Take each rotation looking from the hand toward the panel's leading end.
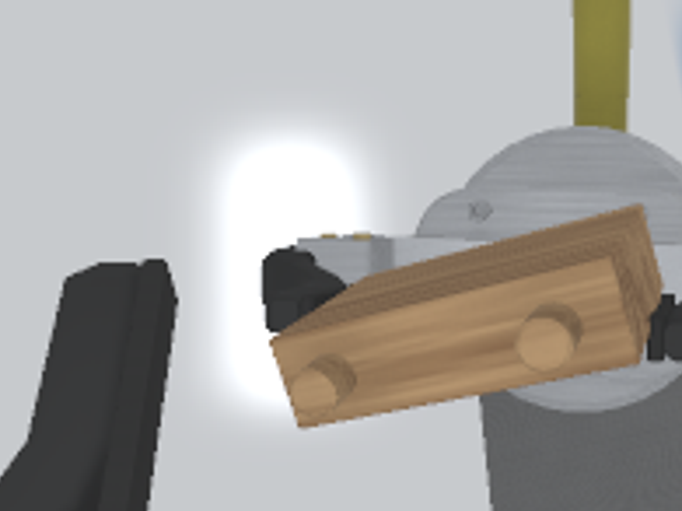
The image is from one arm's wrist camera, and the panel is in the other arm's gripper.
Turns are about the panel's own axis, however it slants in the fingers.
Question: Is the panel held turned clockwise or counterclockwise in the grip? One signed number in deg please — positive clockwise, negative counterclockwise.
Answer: 16.6

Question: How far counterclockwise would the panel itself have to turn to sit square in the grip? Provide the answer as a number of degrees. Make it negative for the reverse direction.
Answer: 16.6
